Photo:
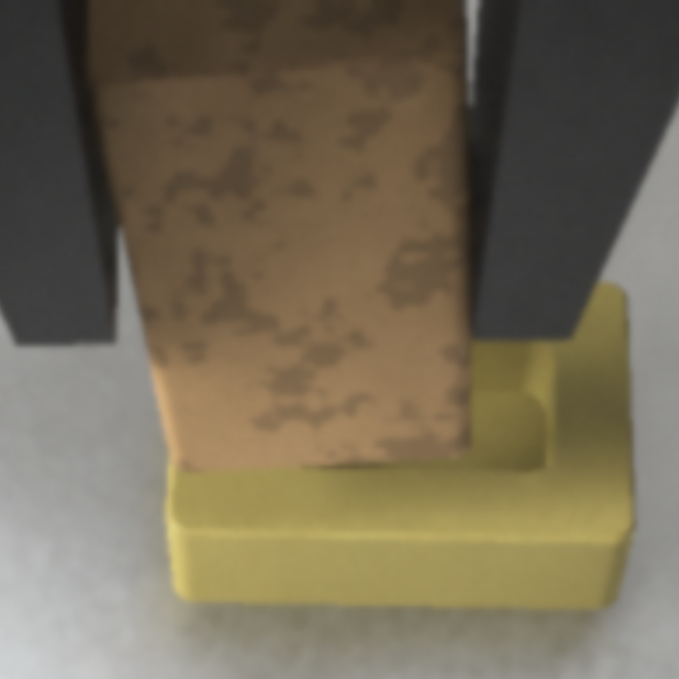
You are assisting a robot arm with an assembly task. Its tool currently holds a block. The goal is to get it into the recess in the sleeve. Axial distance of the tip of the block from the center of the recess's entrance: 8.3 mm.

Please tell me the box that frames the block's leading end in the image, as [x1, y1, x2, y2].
[171, 341, 472, 475]
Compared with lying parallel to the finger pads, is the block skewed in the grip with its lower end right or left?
right
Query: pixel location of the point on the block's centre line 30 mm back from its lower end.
x=286, y=105
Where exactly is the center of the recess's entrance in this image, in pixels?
x=402, y=402
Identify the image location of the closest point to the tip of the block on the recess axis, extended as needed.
x=406, y=333
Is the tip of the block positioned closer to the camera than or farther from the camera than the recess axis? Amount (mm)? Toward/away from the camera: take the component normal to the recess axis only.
closer, 6.9 mm
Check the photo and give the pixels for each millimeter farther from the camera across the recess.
10.6
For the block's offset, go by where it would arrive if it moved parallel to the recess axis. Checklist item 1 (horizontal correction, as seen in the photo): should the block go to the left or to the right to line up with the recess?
Right
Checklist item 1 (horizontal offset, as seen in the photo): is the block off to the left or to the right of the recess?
Left
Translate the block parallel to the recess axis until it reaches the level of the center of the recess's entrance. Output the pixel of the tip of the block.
x=320, y=474
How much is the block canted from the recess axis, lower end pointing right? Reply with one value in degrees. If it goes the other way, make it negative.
4
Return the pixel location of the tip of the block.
x=320, y=408
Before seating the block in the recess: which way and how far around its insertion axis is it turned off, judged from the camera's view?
counterclockwise 2°
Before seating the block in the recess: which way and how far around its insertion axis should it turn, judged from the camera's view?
clockwise 2°
